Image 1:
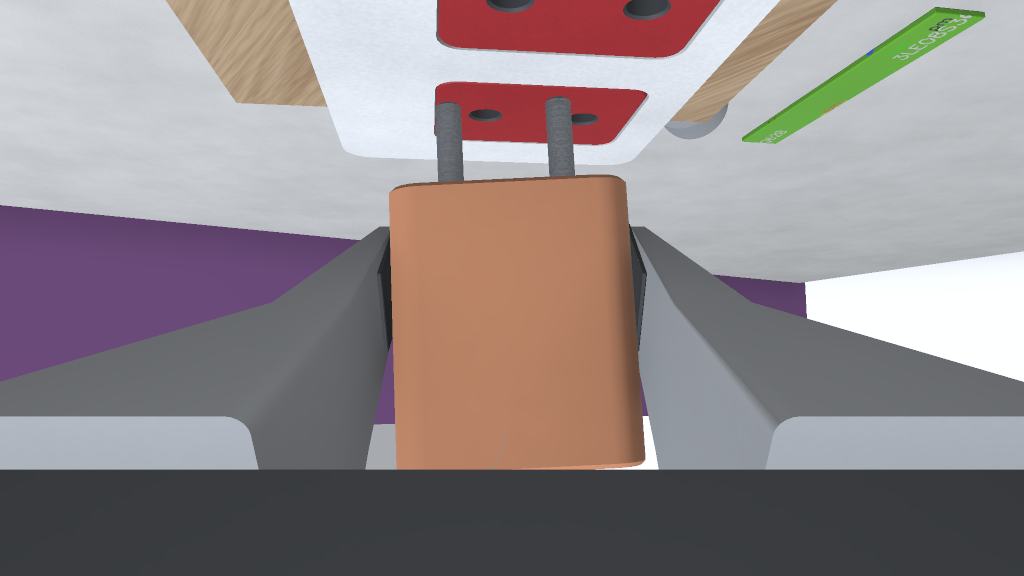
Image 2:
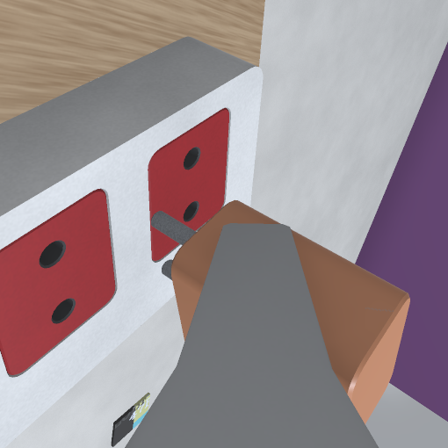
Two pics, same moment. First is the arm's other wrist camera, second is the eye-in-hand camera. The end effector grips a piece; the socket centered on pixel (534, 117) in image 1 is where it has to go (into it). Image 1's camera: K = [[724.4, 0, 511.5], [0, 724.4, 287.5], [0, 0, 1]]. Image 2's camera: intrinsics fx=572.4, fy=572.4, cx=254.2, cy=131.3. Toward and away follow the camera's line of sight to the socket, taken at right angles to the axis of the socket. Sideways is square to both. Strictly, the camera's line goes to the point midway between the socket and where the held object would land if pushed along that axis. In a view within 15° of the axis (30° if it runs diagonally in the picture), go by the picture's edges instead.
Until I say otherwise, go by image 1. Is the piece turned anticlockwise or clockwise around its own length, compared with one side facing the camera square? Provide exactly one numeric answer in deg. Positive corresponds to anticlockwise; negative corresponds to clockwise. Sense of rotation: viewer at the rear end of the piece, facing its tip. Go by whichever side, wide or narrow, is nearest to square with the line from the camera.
0

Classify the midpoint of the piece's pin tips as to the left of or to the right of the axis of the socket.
left

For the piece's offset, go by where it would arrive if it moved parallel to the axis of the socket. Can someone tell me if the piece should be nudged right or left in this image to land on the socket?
It should be nudged right.

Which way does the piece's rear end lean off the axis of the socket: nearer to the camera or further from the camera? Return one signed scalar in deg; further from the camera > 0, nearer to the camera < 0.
0

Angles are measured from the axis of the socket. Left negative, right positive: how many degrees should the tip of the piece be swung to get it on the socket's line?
3°

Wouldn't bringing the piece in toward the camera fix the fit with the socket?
No

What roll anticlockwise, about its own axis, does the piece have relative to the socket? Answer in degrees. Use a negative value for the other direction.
7

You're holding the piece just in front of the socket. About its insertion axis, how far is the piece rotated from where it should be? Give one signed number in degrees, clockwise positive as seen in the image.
-7°

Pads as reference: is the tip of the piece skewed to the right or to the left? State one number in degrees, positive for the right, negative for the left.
-3

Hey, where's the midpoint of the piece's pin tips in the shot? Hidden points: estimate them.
(502, 102)

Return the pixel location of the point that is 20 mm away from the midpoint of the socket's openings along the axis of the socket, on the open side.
(534, 217)

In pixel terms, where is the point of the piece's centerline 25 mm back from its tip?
(509, 244)

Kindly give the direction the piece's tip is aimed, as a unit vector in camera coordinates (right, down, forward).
[-0.05, -0.99, 0.13]

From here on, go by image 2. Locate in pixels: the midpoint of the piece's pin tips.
(161, 242)

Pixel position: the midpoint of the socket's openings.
(191, 185)

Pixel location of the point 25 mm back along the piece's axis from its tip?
(237, 292)

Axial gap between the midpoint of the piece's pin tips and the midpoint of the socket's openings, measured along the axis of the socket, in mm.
3 mm

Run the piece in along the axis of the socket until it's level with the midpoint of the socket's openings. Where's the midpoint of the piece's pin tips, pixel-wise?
(152, 236)

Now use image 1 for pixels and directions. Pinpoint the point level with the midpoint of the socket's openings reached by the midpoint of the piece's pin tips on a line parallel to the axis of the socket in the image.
(502, 84)

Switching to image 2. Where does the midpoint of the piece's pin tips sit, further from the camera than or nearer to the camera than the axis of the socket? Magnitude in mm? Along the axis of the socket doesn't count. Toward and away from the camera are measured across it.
3 mm nearer

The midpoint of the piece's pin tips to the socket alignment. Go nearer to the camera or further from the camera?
further

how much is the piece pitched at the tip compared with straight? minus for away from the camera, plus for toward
-2°
